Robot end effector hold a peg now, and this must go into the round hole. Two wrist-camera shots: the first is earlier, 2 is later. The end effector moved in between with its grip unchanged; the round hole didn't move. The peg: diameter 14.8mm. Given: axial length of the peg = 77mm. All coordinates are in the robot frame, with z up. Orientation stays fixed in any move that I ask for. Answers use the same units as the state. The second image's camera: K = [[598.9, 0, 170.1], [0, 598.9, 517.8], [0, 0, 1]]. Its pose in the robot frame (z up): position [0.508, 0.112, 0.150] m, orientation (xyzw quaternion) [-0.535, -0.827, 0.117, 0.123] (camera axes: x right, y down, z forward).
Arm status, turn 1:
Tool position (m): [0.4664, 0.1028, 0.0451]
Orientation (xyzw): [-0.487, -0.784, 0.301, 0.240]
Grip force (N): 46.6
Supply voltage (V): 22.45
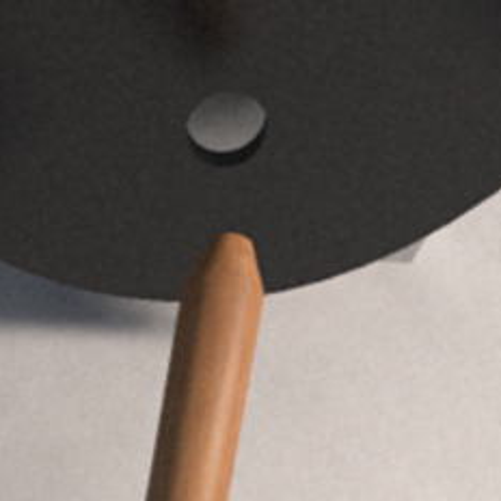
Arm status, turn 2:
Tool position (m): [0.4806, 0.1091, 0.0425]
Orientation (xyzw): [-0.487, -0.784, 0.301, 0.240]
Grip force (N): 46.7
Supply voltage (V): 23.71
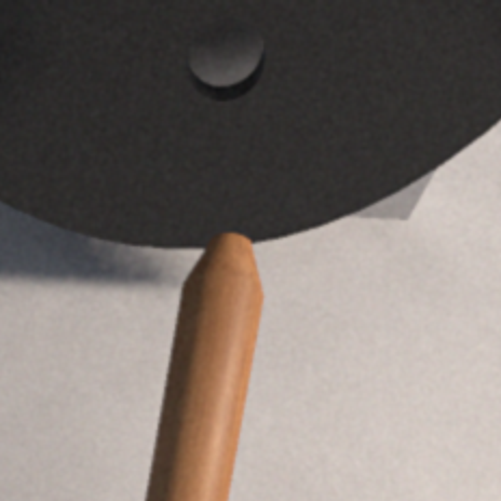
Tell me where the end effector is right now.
[0.4806, 0.1091, 0.0425]
